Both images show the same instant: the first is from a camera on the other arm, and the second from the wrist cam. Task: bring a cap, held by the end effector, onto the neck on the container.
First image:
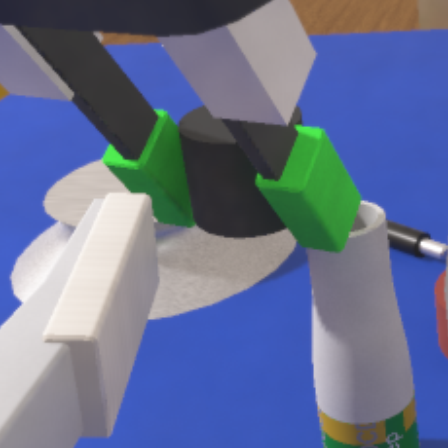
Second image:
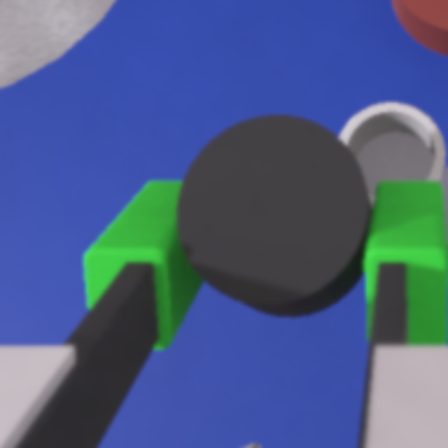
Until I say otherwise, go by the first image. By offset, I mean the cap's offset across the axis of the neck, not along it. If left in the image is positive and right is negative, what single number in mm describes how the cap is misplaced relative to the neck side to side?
+19.4 mm

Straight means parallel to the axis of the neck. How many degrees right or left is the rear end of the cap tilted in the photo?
2° right.

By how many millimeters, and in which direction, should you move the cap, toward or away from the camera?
4.9 mm away from the camera

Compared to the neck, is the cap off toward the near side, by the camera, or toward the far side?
Toward the near side, 4.9 mm.
